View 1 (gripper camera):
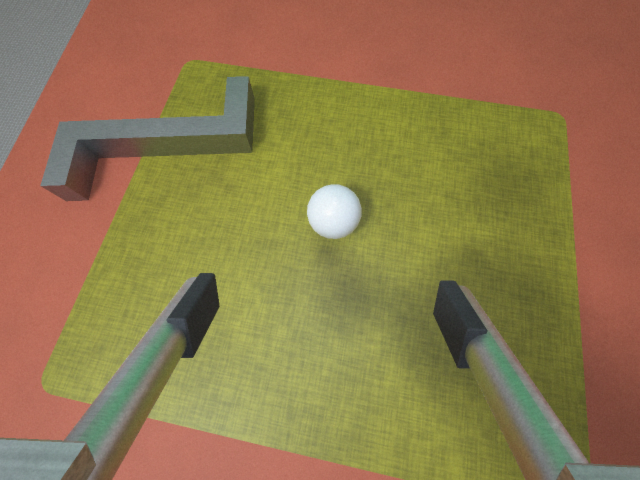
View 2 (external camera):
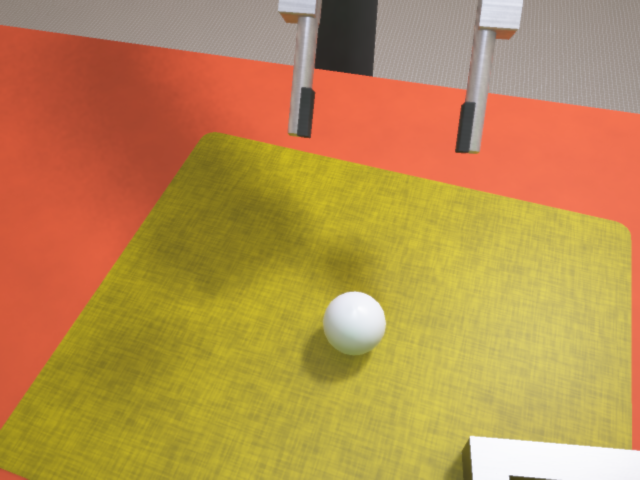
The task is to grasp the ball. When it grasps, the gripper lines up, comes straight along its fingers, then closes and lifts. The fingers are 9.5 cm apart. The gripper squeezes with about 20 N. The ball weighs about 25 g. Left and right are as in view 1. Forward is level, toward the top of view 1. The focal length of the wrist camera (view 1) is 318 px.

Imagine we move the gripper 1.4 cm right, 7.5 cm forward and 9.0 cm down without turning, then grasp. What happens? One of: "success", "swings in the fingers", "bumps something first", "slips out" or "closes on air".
success

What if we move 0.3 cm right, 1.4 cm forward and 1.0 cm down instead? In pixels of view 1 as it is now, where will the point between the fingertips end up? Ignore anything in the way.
(332, 268)

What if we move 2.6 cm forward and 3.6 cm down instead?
(325, 259)
